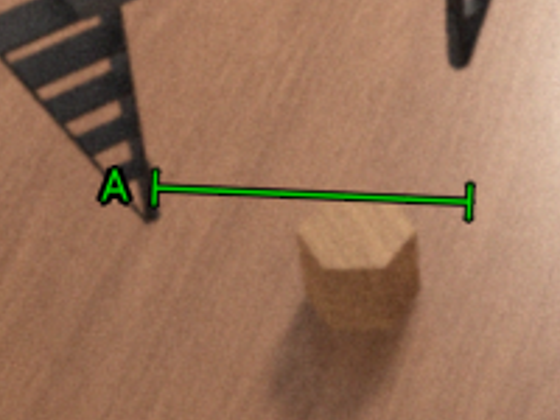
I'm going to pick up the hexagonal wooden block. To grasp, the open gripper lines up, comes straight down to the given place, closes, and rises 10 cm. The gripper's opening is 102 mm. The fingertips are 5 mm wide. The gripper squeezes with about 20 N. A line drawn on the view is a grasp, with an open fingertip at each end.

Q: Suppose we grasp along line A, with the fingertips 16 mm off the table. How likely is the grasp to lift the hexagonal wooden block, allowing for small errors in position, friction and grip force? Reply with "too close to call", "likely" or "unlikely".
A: unlikely
